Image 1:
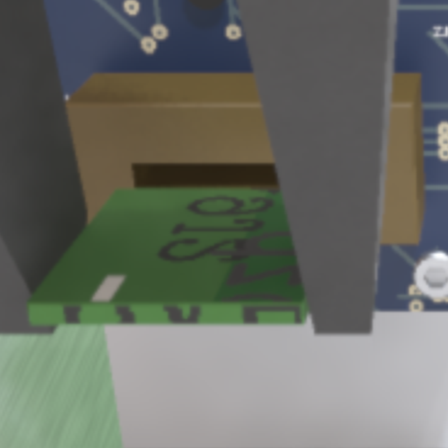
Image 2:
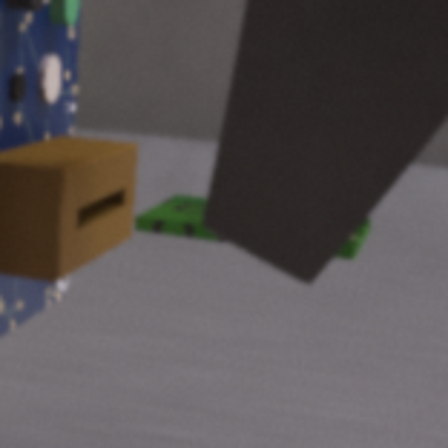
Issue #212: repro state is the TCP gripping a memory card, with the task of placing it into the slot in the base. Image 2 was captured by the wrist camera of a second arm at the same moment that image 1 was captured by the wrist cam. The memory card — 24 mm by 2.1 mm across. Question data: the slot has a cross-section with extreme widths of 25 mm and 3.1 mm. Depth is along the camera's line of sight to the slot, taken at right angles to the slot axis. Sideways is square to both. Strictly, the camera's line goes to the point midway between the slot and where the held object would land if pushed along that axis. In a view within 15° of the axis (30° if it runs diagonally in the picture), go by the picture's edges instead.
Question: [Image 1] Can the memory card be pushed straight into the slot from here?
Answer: Yes. It's lined up and straight, so guide it straight in.
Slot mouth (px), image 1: [244, 176]
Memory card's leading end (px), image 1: [231, 197]
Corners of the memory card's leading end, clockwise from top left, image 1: [117, 187], [343, 188], [344, 207], [119, 207]
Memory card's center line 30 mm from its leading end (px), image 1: [170, 306]
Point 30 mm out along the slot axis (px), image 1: [191, 276]
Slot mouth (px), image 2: [102, 207]
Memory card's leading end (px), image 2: [156, 211]
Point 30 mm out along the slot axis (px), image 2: [293, 232]
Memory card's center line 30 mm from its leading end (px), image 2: [350, 236]
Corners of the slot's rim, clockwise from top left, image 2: [77, 209], [125, 187], [124, 206], [76, 230]
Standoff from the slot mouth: 9 mm
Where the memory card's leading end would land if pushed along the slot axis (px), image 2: [102, 204]
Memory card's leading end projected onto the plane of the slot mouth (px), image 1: [244, 172]
